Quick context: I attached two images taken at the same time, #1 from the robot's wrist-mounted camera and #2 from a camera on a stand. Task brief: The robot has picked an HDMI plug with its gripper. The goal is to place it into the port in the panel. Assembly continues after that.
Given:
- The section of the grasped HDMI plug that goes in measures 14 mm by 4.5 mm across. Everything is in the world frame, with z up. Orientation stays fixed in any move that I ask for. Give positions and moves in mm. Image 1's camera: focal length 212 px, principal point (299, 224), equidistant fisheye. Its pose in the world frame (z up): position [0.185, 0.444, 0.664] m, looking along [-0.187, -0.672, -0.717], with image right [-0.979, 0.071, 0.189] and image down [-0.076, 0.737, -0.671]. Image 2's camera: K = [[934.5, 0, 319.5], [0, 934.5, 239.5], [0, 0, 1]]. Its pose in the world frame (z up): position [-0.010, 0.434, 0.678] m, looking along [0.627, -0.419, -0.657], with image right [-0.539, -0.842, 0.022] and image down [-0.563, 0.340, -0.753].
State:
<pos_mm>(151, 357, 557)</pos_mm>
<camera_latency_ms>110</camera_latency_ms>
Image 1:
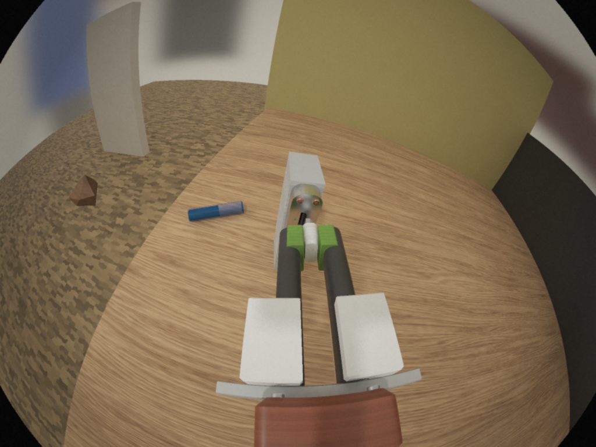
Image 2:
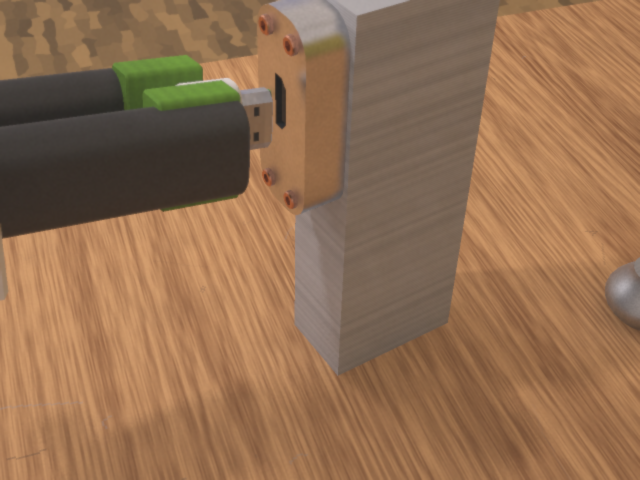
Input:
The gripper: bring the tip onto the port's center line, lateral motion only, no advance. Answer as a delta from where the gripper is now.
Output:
(4, 0, 0)
